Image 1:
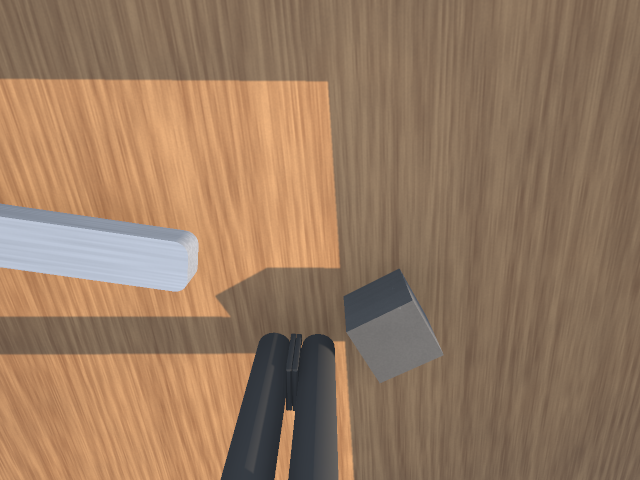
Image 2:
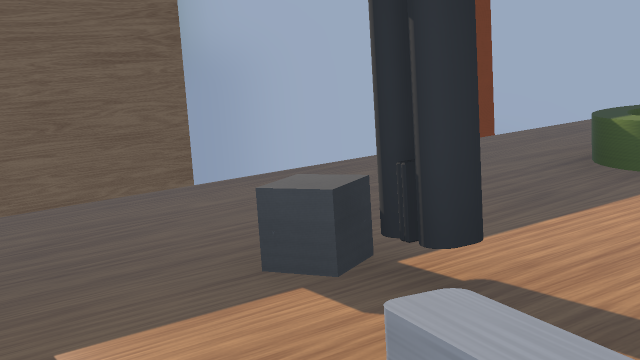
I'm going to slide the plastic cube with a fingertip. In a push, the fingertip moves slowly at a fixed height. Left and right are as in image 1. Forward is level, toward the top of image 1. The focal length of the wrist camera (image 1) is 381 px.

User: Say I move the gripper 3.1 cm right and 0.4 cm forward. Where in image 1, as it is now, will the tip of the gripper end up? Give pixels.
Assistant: (373, 345)

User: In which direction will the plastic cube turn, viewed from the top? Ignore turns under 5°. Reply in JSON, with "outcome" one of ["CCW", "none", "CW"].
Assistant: {"outcome": "CCW"}

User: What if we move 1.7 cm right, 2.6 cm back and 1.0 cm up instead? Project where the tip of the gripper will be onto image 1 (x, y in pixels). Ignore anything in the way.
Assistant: (338, 421)

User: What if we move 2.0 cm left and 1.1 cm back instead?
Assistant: (250, 373)

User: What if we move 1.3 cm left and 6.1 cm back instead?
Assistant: (270, 461)

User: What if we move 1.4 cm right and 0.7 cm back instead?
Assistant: (330, 366)
